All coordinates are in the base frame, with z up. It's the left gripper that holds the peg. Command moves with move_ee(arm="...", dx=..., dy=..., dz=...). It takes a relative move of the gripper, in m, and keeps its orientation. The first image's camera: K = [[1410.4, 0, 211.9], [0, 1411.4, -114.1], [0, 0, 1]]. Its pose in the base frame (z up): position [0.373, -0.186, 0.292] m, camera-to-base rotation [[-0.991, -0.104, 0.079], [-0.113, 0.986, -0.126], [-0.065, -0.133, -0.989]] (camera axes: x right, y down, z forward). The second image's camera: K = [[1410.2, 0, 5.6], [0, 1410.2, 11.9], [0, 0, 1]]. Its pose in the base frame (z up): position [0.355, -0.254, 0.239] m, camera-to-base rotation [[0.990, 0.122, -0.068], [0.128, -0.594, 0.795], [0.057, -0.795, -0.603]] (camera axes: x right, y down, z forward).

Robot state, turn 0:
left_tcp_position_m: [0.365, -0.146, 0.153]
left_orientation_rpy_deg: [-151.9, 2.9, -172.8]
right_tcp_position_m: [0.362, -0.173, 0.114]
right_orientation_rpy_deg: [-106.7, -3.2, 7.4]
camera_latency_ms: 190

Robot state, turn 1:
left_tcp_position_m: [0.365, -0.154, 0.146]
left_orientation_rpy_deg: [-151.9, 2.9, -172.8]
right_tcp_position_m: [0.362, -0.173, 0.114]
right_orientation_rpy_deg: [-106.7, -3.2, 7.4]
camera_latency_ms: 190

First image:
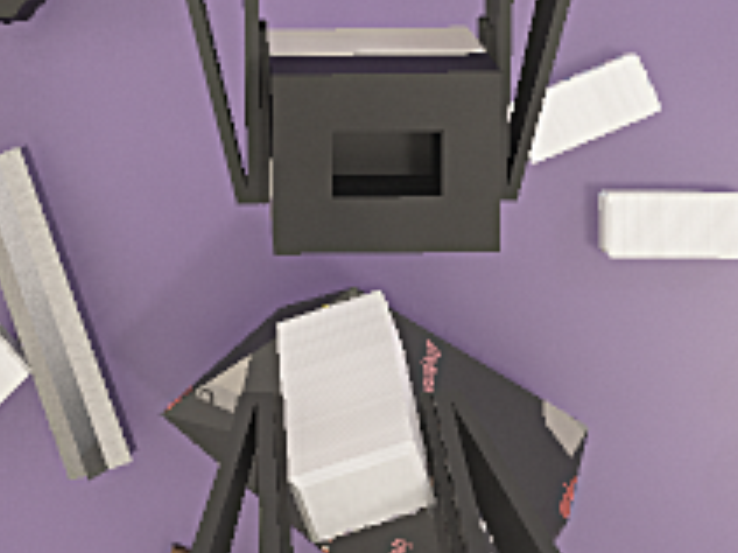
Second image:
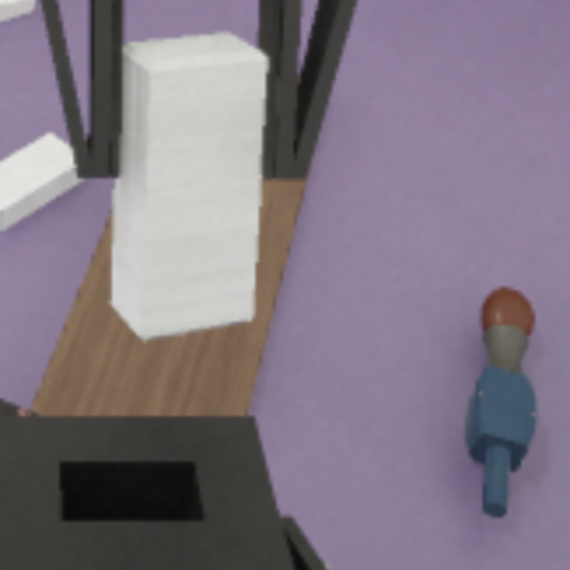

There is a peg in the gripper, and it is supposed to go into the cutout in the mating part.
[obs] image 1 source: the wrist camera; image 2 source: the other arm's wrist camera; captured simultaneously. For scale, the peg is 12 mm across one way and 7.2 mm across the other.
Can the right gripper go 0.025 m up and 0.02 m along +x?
move_ee(arm="right", dx=0.020, dy=0.000, dz=0.025)

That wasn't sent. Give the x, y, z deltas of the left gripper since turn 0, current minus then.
[0.000, -0.008, -0.007]

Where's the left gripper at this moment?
[0.365, -0.154, 0.146]
